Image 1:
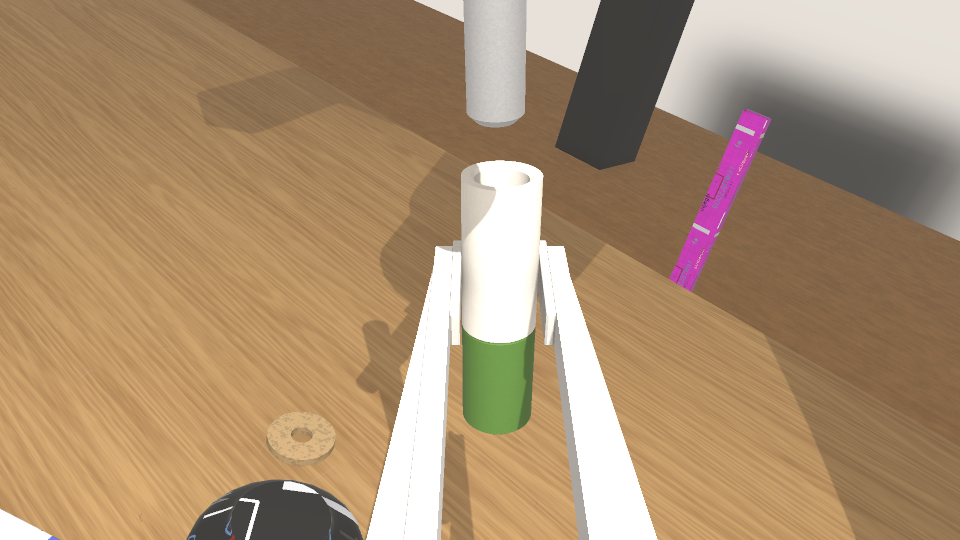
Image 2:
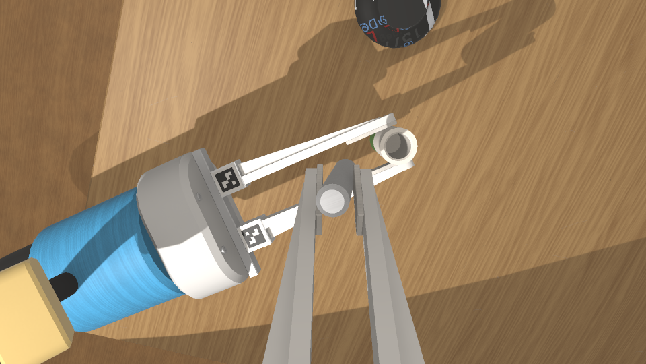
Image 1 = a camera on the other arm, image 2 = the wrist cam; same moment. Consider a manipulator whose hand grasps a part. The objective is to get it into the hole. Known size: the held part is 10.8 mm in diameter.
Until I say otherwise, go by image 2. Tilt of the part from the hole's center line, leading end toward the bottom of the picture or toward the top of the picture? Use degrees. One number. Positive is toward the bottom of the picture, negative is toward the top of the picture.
0
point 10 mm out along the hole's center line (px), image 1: [502, 134]
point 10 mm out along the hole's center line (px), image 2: [401, 147]
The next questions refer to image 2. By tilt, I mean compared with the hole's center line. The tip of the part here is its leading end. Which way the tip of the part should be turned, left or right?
It should be turned to the left.
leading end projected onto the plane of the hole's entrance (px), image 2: [344, 164]
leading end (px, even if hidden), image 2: [345, 169]
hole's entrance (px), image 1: [501, 175]
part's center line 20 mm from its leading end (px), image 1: [494, 8]
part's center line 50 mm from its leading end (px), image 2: [338, 185]
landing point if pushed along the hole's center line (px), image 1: [494, 229]
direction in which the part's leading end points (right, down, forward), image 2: [0.10, -0.15, 0.98]
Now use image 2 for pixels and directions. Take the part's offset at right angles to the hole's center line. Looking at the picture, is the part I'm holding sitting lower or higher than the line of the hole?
lower
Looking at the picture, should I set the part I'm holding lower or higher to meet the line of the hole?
higher
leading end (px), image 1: [495, 119]
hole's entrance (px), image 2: [398, 146]
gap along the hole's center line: 23 mm
